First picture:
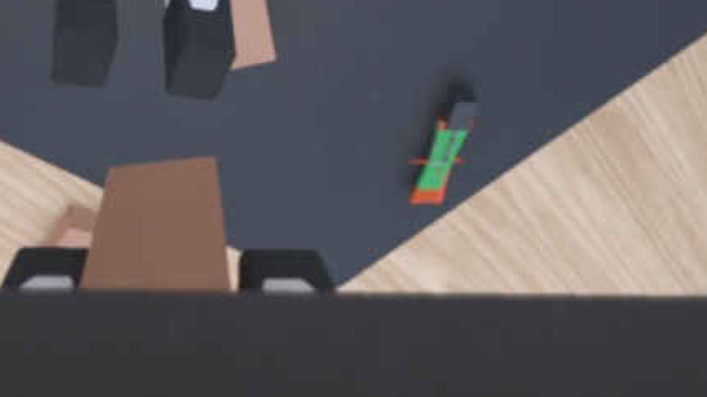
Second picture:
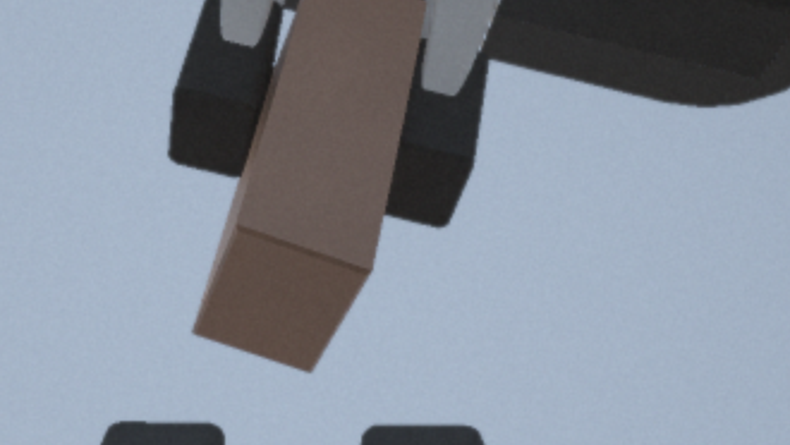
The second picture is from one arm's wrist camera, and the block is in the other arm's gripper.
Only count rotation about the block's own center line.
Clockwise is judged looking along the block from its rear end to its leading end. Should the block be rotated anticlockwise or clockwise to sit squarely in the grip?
clockwise
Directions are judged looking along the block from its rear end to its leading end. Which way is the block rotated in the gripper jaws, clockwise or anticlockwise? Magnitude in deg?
7 degrees anticlockwise
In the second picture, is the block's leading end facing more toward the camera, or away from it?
toward
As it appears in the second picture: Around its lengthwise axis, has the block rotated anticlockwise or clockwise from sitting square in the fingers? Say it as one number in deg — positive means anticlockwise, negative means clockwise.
-7
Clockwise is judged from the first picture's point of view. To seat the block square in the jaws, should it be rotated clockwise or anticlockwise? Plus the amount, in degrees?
7 degrees clockwise
